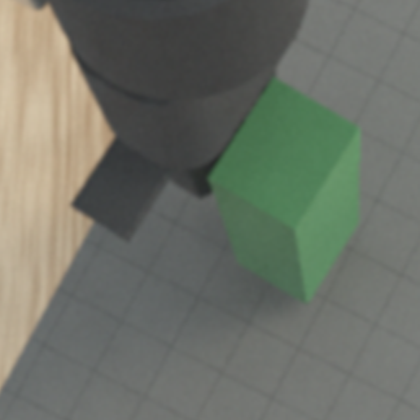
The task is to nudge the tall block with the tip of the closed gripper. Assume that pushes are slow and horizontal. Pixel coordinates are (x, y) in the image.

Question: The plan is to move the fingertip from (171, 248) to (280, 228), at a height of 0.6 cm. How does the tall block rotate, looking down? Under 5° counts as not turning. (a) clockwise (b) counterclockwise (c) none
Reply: c
